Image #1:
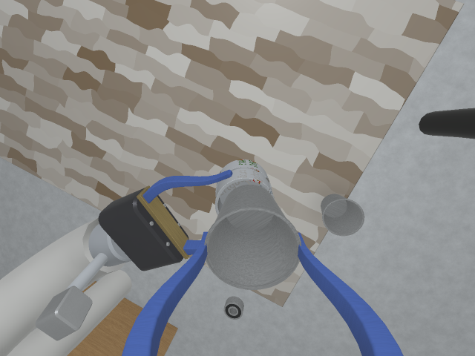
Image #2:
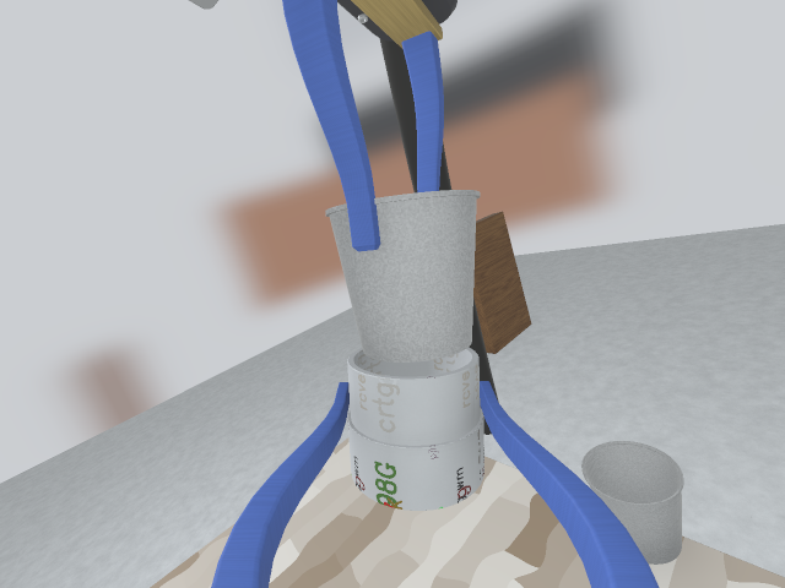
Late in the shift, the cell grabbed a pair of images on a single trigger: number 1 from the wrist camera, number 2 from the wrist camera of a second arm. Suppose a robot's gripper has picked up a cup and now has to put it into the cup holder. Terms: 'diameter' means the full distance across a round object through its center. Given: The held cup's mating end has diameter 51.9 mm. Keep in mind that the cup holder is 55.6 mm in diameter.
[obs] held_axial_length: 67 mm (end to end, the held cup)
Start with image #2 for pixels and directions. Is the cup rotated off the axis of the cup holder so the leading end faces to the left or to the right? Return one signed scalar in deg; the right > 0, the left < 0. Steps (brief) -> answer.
Leading end at (416, 343)
50 mm back along its center line: (405, 239)
If it were straight, that would be at (412, 239)
The difference has a component of 7.1 px to the left
At about 2.16 px/mm, that's 7.1 / 2.16 = 3.3 mm
Its tail end leans asin(3.3 / 50) = 4° that way, so its leading end points to the right
Final answer: 4

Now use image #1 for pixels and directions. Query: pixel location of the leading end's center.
(249, 208)

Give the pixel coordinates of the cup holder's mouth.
(245, 205)

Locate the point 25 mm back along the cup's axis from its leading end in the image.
(250, 221)

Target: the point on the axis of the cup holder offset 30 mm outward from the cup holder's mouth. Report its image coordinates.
(246, 222)

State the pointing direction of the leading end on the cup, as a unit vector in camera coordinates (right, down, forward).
[0.04, -0.31, 0.95]

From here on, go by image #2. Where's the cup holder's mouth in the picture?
(412, 355)

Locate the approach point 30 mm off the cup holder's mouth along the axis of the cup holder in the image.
(409, 292)

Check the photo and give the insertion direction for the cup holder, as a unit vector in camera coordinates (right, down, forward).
[0.05, 0.99, 0.12]

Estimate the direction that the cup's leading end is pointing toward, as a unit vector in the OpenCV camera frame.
[0.12, 0.99, 0.13]

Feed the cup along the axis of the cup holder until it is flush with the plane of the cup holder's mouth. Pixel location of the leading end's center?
(417, 353)

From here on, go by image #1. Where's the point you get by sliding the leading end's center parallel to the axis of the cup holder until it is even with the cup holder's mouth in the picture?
(249, 206)
